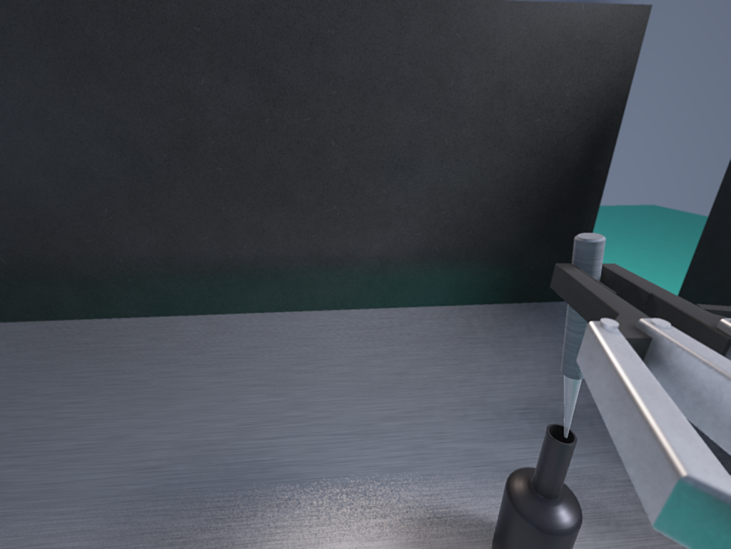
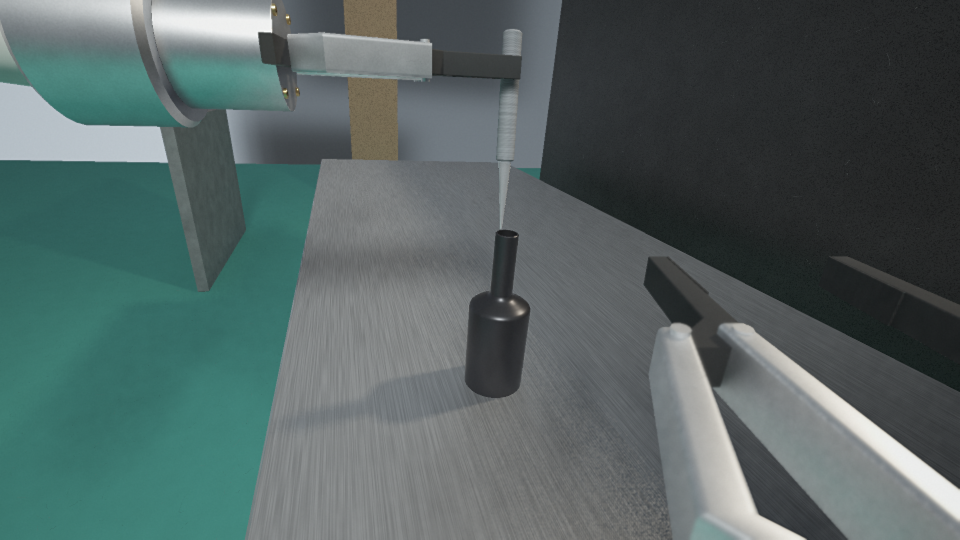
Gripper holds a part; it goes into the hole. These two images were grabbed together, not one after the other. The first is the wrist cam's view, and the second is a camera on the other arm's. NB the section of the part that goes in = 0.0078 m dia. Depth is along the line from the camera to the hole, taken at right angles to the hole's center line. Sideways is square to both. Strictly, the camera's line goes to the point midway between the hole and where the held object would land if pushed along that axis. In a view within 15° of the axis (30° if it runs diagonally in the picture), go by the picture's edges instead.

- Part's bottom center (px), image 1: x=565, y=436
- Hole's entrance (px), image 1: x=561, y=433
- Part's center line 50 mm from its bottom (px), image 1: x=574, y=361
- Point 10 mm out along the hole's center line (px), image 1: x=565, y=420
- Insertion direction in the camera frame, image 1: [0.00, 0.93, 0.38]
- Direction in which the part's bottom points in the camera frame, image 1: [0.13, 0.92, 0.37]
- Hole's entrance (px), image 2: x=507, y=233
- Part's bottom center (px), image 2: x=500, y=228
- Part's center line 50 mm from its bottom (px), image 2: x=505, y=149
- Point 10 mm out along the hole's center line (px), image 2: x=508, y=218
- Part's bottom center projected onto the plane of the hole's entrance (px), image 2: x=500, y=232
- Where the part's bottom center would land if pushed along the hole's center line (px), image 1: x=564, y=440

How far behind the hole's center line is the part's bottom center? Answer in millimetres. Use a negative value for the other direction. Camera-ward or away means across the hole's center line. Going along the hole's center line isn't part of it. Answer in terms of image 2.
-0.6

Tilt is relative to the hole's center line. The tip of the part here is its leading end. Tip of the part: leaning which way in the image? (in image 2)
Right

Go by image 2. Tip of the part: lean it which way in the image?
Left

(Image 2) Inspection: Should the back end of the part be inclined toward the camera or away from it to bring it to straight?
The back end should be inclined 7° toward the camera.
